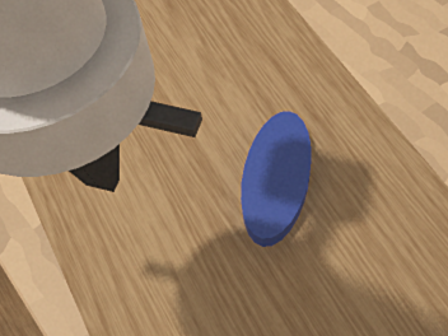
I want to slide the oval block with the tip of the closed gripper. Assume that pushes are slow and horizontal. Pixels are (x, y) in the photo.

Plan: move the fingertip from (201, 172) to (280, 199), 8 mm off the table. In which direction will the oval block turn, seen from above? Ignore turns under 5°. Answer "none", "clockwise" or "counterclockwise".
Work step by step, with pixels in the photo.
In the photo, it goes mostly right.
The center of mass is at (276, 175).
The push's line passes below the center of mass.
Pushing right, below the center of mass, turns it counterclockwise.
Answer: counterclockwise
